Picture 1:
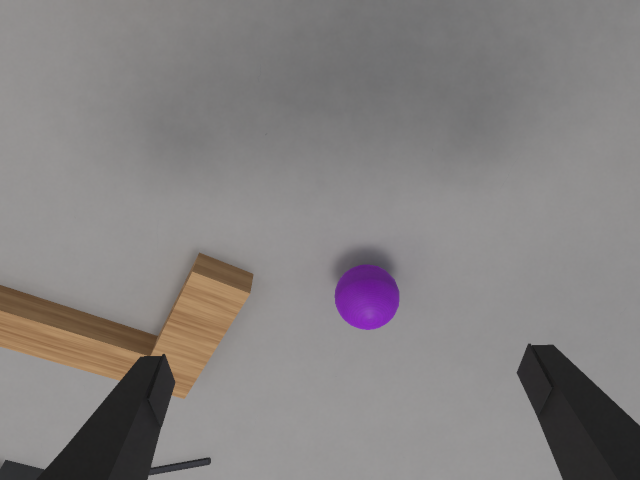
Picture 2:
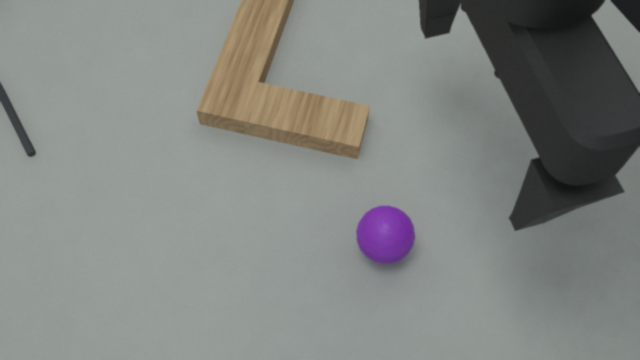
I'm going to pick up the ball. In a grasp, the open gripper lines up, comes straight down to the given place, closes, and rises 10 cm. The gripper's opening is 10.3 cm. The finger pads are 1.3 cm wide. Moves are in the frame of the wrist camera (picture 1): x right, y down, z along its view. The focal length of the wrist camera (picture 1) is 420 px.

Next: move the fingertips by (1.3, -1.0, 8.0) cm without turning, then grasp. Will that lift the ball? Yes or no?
Yes
